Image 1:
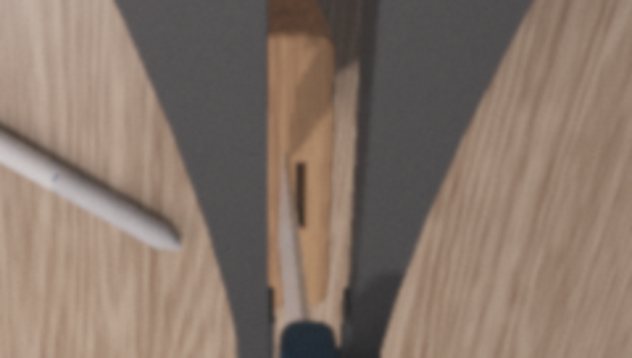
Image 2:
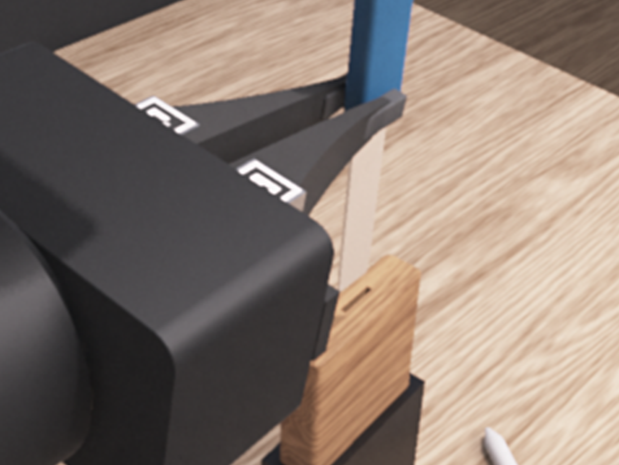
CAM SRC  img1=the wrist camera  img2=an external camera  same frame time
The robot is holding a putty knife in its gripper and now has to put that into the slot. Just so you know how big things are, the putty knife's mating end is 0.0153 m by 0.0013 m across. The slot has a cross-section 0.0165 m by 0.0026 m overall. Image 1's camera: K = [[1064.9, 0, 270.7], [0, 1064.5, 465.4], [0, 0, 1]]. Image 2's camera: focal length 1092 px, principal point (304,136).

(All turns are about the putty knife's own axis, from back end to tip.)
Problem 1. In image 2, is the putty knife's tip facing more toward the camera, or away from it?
Away
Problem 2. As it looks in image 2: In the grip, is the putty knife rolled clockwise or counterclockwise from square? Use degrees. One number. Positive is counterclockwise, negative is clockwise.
-4
